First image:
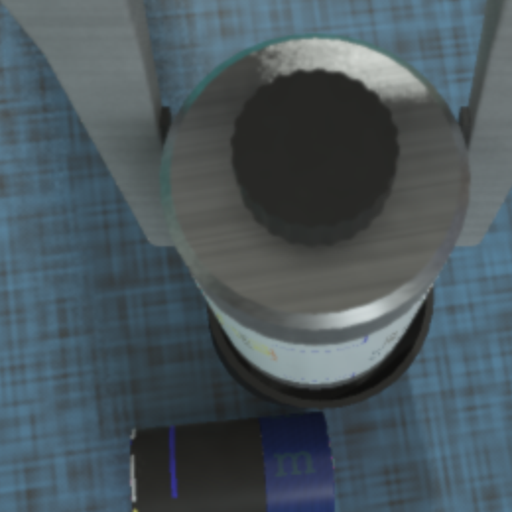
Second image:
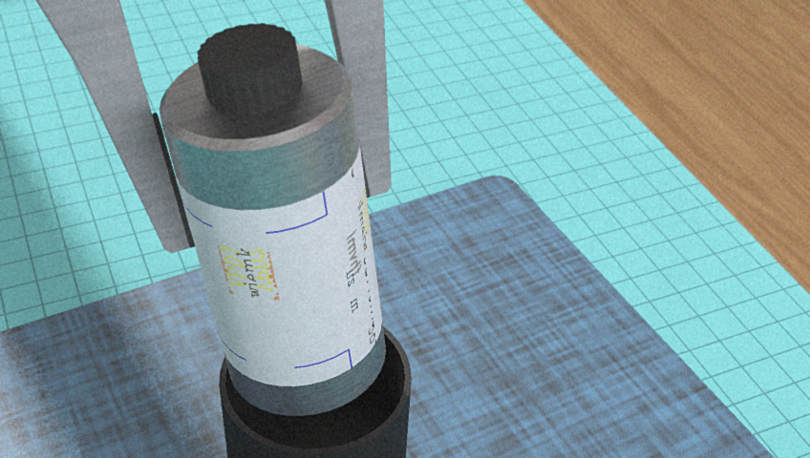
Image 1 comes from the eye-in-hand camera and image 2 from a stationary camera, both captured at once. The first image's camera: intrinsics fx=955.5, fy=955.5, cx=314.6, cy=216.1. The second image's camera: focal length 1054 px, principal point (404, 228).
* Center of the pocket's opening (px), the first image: (321, 292)
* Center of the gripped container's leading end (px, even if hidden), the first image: (315, 292)
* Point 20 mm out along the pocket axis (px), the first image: (329, 283)
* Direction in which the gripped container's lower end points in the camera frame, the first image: [0.00, 0.27, 0.96]
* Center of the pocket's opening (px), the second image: (315, 375)
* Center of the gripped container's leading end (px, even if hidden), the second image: (308, 359)
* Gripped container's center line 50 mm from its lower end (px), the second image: (284, 241)
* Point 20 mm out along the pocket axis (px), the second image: (314, 334)
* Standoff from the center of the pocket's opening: 11 mm
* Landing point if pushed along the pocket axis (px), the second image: (308, 380)
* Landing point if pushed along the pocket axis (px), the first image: (311, 297)
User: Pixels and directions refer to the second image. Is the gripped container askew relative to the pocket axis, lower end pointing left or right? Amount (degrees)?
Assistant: Right, 7°
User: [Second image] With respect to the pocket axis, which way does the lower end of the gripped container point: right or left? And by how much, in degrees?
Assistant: Right, 7°
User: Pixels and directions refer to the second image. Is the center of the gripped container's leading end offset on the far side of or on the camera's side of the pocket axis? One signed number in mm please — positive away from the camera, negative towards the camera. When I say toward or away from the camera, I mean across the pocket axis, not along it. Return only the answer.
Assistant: -2
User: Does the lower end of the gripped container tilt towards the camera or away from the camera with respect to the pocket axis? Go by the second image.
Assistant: Towards
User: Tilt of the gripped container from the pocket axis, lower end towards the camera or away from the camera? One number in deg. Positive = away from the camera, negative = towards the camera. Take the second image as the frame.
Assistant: -3
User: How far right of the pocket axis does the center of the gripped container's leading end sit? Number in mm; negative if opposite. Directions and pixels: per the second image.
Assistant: -2
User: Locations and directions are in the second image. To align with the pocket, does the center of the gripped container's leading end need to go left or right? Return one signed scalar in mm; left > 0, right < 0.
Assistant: -2
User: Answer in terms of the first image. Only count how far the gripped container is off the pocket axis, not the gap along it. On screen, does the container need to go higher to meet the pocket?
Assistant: Yes
